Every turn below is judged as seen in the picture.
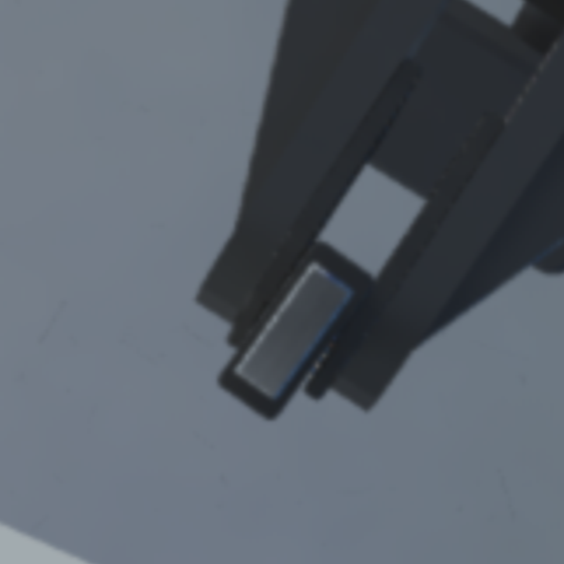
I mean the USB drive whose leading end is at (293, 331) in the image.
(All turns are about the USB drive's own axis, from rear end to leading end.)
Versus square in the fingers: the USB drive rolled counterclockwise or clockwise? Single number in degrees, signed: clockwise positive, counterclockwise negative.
3
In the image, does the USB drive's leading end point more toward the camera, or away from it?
Toward
